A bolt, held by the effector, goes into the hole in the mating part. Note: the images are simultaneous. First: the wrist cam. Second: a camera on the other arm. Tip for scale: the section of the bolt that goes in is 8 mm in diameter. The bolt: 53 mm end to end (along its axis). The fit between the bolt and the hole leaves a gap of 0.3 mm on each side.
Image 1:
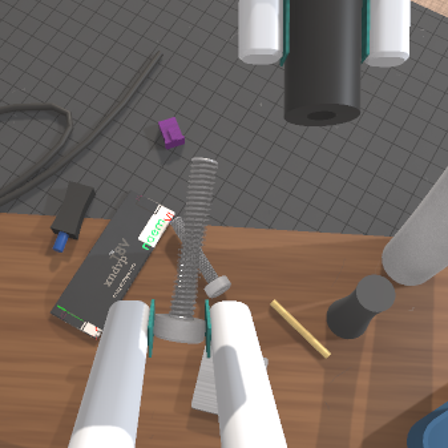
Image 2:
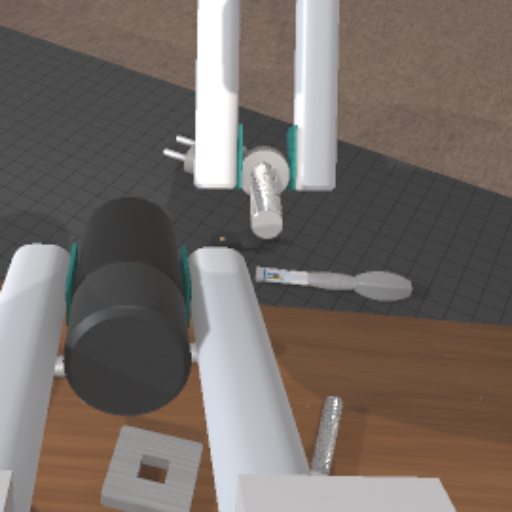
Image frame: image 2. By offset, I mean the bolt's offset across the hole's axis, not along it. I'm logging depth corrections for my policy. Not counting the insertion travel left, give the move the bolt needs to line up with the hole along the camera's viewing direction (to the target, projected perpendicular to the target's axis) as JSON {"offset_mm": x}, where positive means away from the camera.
{"offset_mm": -8}
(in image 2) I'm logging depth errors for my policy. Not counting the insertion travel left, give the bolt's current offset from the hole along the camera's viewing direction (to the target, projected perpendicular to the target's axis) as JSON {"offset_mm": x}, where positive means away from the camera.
{"offset_mm": 8}
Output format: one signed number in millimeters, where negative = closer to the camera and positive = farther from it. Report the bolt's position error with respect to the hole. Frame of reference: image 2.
8
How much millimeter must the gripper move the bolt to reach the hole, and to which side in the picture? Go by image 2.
33 mm to the left
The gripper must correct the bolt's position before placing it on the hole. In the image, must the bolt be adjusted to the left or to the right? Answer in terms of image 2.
To the left
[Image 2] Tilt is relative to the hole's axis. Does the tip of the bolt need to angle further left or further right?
Further right
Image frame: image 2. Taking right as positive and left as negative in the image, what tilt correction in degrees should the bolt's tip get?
7°
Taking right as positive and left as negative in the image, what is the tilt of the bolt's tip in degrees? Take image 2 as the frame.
-7°
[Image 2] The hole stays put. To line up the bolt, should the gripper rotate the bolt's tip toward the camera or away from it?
Rotate the tip 4° away from the camera.
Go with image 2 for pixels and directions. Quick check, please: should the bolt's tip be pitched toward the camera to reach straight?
No
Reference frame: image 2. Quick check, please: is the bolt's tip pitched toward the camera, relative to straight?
Yes
